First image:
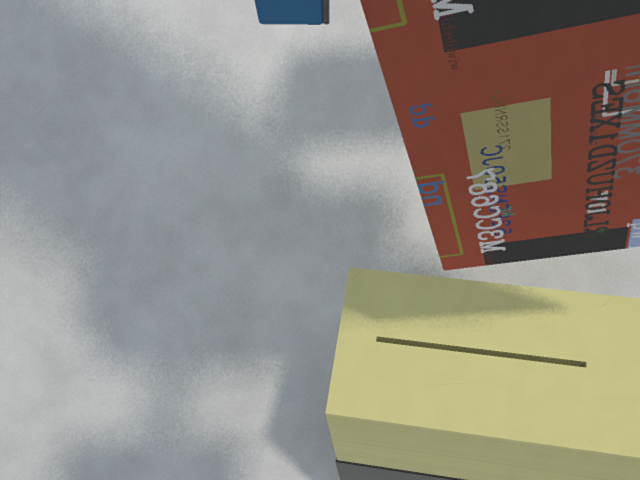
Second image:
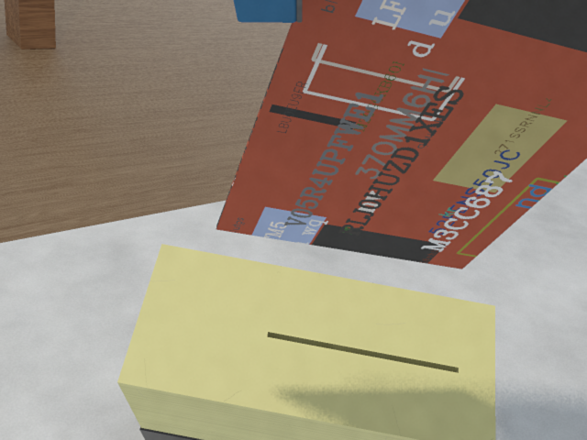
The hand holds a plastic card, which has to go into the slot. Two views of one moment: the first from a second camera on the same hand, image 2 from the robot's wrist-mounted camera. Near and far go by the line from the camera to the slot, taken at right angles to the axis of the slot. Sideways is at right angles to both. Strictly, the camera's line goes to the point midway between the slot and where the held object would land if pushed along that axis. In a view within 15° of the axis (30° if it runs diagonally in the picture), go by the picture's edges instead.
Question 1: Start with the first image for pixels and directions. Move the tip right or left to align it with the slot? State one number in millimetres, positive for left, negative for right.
12.9
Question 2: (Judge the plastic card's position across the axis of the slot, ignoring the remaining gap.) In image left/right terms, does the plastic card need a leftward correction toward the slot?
Yes
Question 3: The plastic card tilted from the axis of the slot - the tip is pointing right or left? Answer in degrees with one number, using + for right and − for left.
10
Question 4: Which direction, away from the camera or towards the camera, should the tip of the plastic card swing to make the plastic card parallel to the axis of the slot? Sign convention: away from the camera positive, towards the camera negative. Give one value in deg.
-6
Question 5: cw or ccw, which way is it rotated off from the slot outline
ccw
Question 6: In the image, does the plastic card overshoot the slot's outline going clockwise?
No.
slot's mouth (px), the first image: x=478, y=351
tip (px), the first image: x=583, y=252
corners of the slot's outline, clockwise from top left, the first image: x=379, y=336, x=583, y=361, x=583, y=367, x=378, y=341
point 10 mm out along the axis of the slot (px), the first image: x=483, y=336
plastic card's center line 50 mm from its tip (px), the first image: x=595, y=76
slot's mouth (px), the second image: x=362, y=352
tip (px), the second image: x=344, y=248
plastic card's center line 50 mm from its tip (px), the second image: x=467, y=83
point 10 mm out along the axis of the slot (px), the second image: x=369, y=339
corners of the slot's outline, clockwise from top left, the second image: x=270, y=332, x=456, y=367, x=455, y=372, x=269, y=337
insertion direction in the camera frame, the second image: [-0.08, 0.52, 0.85]
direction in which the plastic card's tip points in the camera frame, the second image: [-0.29, 0.51, 0.81]
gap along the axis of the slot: 55.7 mm
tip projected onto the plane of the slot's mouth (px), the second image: x=315, y=343
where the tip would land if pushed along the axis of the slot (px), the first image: x=531, y=357
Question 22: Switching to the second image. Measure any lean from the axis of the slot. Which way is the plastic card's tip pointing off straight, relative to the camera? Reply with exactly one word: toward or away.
toward
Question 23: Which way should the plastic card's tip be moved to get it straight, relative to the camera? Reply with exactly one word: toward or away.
away
